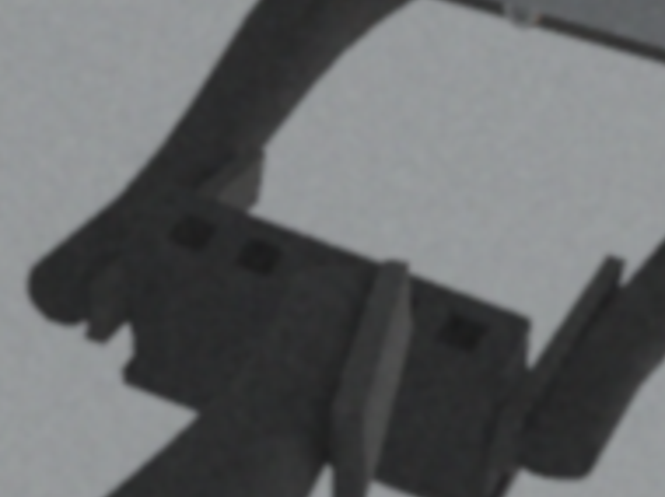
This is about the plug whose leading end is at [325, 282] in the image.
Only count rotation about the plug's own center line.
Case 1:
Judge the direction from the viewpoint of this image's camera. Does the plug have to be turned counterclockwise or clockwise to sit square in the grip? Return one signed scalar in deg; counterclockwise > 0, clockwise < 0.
4.4

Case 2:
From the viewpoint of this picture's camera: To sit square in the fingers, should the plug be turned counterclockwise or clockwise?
Counterclockwise
